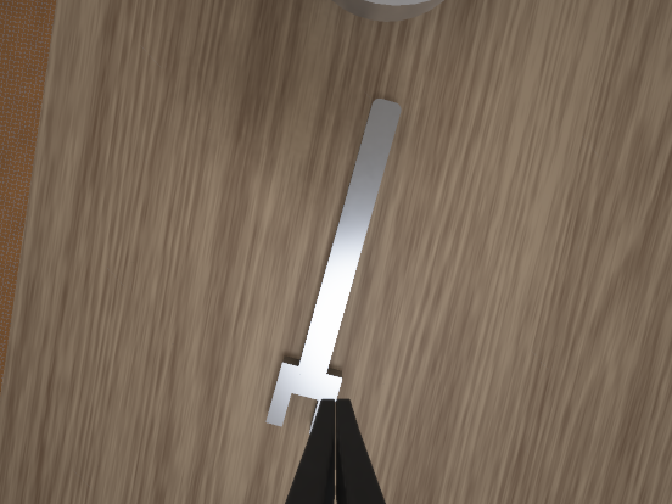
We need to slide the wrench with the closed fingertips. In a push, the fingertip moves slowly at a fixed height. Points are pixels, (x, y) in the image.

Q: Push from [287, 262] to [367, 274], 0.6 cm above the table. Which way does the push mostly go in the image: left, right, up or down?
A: right

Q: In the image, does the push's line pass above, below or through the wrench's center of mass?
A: Above it

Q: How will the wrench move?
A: It slides, and turns clockwise by about 10° (seen from above).
